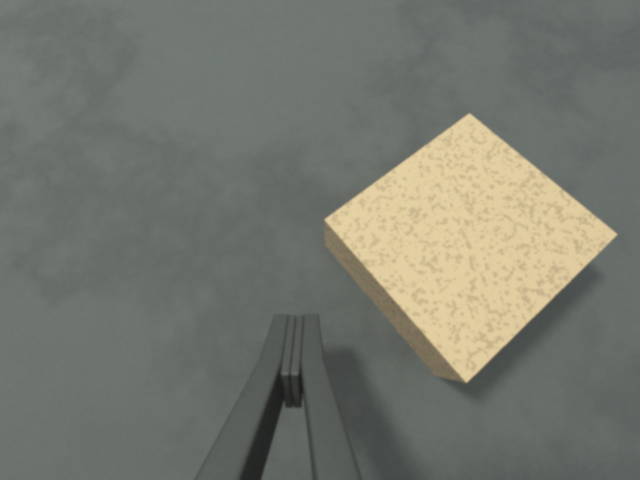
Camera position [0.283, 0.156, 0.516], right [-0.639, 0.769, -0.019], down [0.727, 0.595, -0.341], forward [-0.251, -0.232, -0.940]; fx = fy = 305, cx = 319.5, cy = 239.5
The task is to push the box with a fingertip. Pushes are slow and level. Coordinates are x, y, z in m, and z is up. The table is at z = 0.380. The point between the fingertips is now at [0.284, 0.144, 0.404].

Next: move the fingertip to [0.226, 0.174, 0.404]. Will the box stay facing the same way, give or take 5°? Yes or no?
No

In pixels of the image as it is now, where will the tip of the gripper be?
[458, 261]

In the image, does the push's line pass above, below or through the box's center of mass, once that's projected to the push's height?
Below it

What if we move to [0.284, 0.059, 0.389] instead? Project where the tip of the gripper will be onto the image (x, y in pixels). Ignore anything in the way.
[162, 211]

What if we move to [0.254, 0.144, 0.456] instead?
[370, 205]
